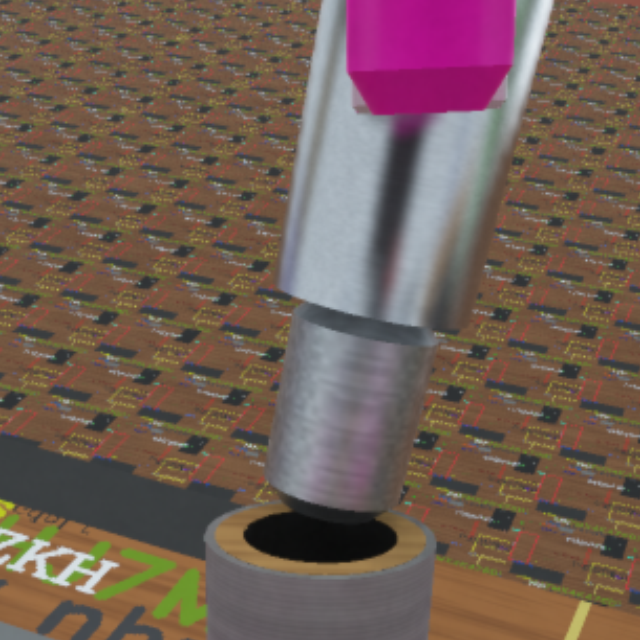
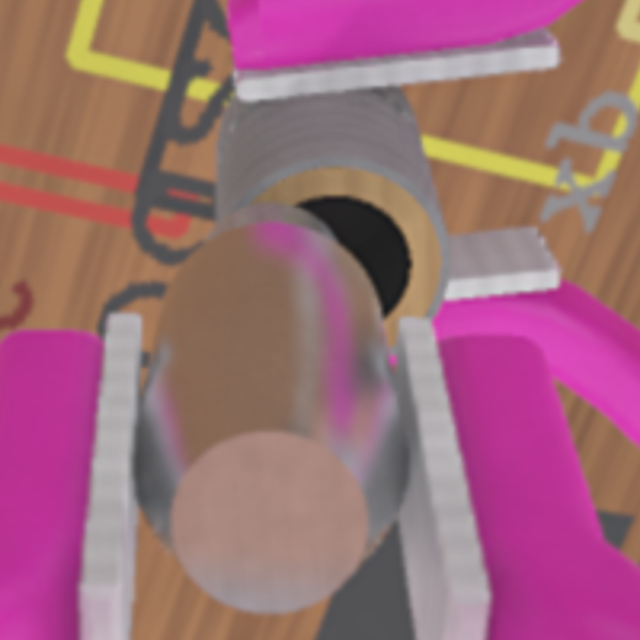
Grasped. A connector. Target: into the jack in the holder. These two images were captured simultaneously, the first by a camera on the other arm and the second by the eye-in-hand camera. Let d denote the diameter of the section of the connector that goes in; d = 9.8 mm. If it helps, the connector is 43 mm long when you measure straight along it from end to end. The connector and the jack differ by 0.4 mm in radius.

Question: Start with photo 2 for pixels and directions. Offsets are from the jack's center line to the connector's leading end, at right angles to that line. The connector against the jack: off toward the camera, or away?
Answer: toward the camera
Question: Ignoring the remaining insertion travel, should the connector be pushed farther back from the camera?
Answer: Yes.
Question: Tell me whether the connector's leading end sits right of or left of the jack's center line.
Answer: left
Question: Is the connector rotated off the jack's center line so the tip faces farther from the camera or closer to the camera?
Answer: farther
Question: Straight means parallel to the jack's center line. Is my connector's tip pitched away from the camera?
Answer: Yes.
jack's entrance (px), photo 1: [320, 535]
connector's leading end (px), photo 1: [327, 505]
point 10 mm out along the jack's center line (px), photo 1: [325, 387]
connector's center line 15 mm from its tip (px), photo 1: [374, 286]
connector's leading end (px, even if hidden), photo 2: [270, 270]
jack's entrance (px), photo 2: [332, 268]
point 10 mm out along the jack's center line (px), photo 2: [341, 336]
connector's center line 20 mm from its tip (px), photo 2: [269, 363]
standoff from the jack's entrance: 0.07 cm
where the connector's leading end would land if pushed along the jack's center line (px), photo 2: [269, 265]
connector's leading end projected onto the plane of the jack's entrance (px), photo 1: [326, 515]
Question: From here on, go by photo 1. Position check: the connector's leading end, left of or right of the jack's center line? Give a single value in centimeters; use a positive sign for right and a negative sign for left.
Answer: +0.04
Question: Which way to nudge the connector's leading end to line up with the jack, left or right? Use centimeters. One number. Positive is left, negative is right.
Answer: +0.04
